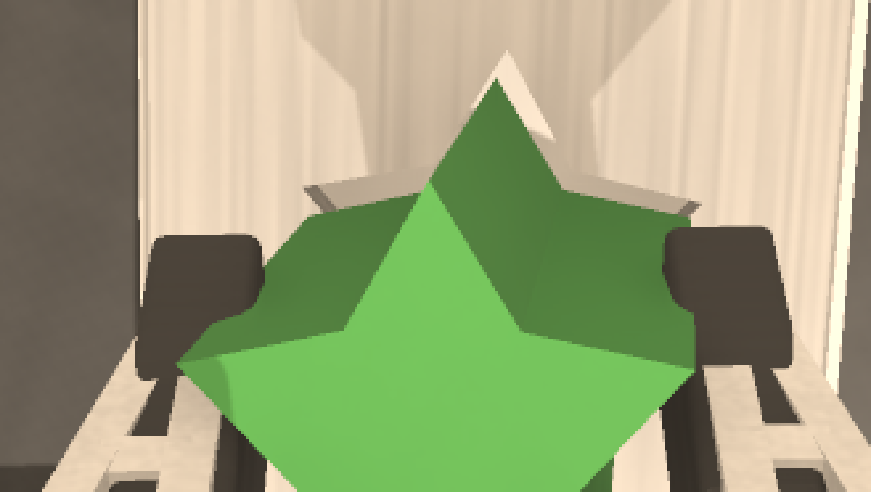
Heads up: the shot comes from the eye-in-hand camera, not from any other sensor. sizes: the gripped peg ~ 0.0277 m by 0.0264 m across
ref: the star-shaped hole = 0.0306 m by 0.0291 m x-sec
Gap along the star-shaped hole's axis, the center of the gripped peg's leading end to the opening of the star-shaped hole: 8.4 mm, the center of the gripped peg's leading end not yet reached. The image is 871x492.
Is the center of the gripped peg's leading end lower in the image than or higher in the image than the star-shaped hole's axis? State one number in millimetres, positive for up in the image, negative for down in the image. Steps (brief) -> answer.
Leading end at (499, 277), star-shaped hole at (499, 259)
Gap along the axis ≈ 8.4 mm
Pushed straight in, it lands at (502, 253)
Its miss has a component of 5.4 px up in the image
Scale that way ≈ 12.74 px/mm
Offset = 5.4 / 12.74 = 0.4 mm
Answer: 0.4

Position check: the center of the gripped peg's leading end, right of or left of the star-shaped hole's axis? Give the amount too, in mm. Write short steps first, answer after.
Leading end at (499, 277), star-shaped hole at (499, 259)
Gap along the axis ≈ 8.4 mm
Pushed straight in, it lands at (502, 253)
Its miss has a component of 2.4 px right
Scale that way ≈ 13.02 px/mm
Offset = 2.4 / 13.02 = 0.2 mm
Answer: right, 0.2 mm

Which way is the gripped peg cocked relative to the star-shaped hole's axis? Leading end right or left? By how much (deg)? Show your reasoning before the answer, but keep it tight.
Leading end at (499, 277)
30 mm back along its center line: (454, 396)
If it were straight, that would be at (485, 390)
The difference has a component of 31.5 px left
At about 17.2 px/mm, that's 31.5 / 17.2 = 1.8 mm
Its rear end leans asin(1.8 / 30) = 3° that way, so its leading end points right
Answer: right, 3°

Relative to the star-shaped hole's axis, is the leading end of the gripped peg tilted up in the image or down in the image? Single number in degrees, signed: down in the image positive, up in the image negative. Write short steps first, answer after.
Leading end at (499, 277)
30 mm back along its center line: (454, 396)
If it were straight, that would be at (485, 390)
The difference has a component of 6.2 px down in the image
At about 16.53 px/mm, that's 6.2 / 16.53 = 0.4 mm
Its rear end leans asin(0.4 / 30) = 1° that way, so its leading end points up in the image
Answer: -1

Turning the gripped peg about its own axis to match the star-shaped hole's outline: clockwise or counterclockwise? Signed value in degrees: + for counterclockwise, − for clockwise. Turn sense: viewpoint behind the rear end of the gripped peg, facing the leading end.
-3

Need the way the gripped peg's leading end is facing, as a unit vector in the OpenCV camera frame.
[0.08, -0.26, 0.96]
